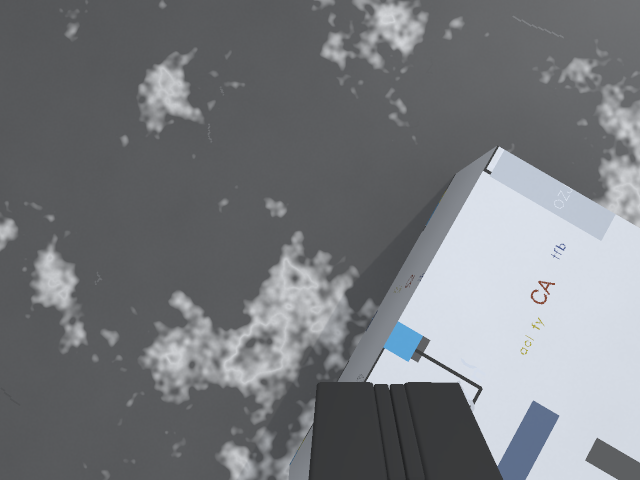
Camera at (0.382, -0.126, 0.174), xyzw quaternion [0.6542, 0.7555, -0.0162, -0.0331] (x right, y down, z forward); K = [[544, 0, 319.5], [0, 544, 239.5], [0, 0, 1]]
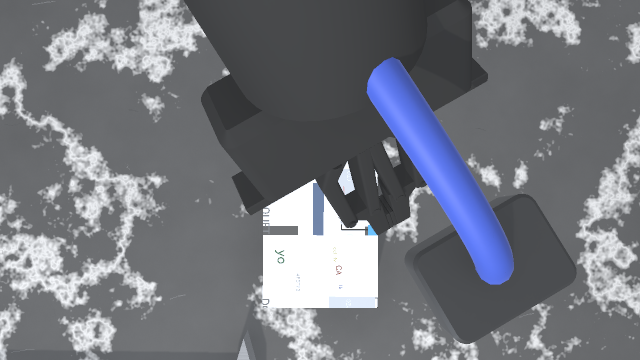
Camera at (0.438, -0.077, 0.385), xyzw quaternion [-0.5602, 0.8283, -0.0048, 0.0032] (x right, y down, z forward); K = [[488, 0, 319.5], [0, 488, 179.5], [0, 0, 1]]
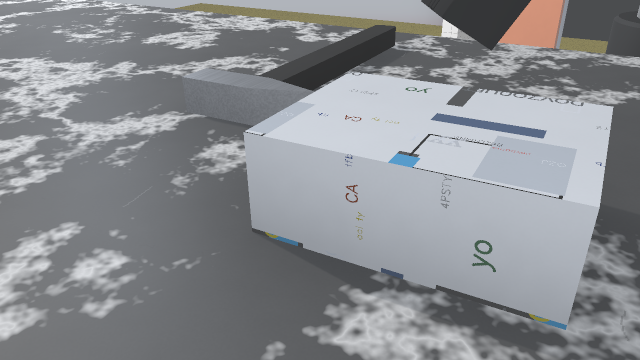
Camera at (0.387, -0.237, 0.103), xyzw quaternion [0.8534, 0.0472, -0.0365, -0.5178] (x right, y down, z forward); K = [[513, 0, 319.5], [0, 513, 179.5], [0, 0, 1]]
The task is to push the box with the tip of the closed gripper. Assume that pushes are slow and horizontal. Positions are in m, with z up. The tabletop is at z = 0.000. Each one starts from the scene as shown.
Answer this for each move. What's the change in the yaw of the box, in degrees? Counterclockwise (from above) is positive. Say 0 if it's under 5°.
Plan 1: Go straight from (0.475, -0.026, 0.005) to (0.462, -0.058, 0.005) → -17
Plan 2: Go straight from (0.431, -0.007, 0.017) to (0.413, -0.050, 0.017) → 0
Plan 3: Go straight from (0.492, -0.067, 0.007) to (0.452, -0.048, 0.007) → 16
